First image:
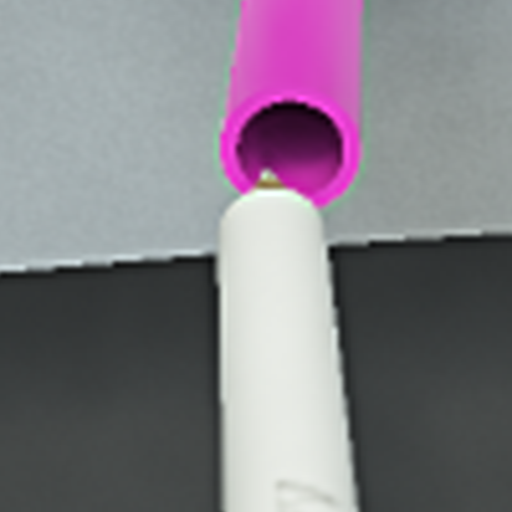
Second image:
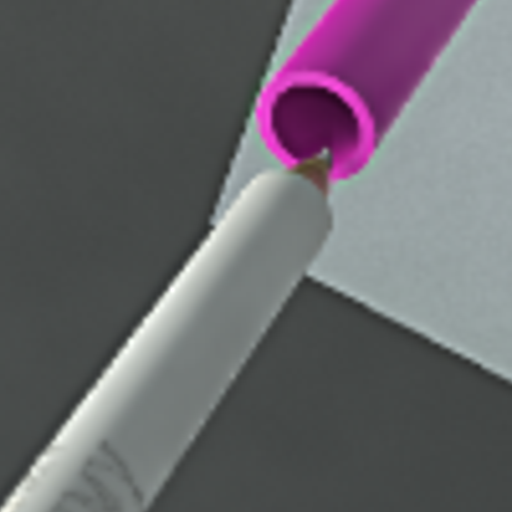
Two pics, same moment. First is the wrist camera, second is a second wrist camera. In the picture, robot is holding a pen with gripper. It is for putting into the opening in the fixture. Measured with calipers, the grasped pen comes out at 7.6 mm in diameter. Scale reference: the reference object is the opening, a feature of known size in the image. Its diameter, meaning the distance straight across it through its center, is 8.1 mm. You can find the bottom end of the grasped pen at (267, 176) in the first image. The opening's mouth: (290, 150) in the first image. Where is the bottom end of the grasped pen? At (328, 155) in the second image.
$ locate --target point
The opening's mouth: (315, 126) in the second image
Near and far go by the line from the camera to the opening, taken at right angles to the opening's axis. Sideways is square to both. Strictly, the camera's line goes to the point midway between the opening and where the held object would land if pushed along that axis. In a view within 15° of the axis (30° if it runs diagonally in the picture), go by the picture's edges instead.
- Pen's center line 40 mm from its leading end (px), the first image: (286, 455)
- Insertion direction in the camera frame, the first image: [0.02, -0.60, 0.80]
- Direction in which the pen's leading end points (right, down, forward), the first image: [-0.05, -0.60, 0.80]
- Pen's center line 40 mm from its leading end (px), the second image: (144, 413)
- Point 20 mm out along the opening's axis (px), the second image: (222, 253)
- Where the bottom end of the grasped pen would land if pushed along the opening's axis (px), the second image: (329, 154)
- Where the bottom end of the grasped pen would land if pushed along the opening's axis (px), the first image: (267, 175)
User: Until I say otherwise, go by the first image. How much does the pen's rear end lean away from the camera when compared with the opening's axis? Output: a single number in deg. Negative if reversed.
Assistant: 0
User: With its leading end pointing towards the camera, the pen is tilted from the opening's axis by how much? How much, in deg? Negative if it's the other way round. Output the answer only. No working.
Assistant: 0
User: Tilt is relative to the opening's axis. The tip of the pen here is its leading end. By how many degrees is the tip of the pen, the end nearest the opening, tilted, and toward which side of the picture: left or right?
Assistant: 4° to the left
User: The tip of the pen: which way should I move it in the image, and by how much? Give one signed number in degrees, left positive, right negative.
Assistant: -4°
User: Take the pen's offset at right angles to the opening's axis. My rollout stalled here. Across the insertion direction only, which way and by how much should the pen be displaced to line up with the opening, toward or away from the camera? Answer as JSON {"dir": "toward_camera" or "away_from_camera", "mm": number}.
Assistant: {"dir": "toward_camera", "mm": 2.2}
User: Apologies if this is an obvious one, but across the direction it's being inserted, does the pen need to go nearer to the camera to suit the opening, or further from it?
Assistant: nearer
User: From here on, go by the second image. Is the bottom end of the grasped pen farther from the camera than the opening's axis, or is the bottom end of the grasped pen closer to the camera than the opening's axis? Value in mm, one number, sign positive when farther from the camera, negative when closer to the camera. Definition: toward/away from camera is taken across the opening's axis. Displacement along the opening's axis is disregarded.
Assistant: +1.5
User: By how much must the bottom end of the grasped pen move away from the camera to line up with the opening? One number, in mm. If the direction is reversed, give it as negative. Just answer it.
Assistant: -1.5
